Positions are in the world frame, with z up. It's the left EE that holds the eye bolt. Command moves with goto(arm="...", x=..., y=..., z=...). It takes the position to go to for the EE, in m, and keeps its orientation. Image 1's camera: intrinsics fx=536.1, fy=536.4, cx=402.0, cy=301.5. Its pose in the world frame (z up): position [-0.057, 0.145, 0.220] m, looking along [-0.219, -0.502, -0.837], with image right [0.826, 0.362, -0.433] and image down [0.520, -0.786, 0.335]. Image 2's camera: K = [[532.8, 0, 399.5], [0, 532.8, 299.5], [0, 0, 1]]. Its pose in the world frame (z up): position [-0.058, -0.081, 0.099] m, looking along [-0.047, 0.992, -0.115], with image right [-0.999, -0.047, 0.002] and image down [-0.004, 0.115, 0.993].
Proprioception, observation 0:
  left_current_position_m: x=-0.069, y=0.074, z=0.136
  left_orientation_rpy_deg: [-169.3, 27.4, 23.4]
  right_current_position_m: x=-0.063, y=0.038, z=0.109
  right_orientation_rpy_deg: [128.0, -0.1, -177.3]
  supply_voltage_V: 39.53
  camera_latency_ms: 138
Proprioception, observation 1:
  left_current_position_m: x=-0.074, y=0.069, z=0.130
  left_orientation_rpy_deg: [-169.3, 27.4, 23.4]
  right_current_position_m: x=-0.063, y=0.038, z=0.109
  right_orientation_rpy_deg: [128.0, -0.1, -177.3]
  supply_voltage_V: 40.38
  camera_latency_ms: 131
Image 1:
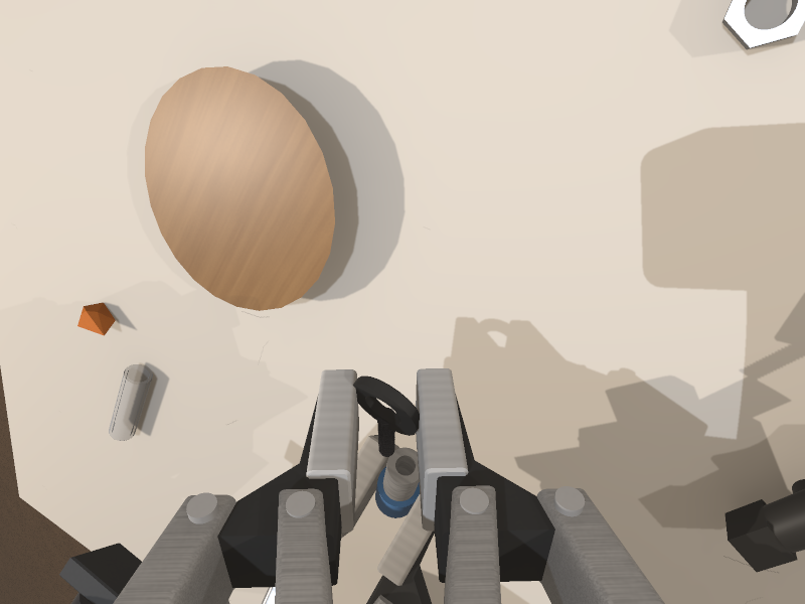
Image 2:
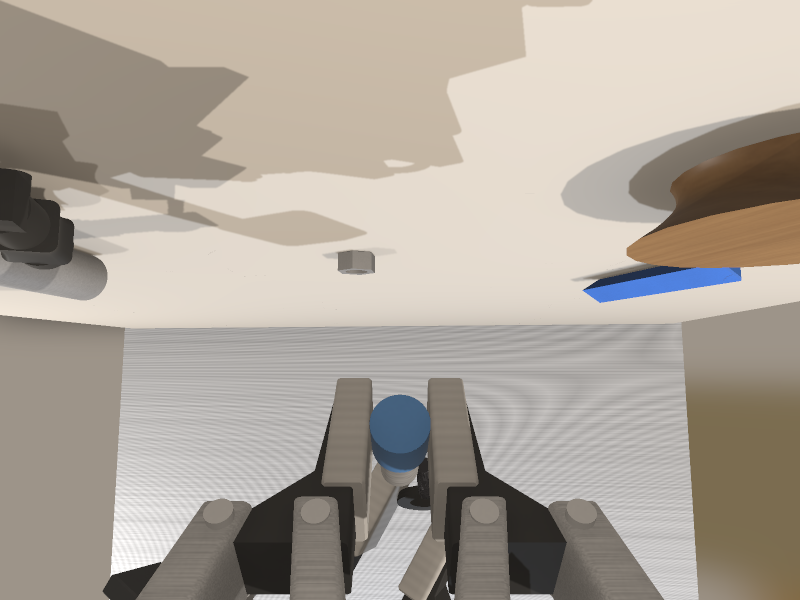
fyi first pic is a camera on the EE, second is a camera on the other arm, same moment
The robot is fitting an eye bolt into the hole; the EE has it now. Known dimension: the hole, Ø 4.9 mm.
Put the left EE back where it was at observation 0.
goto(arm="left", x=-0.069, y=0.074, z=0.136)
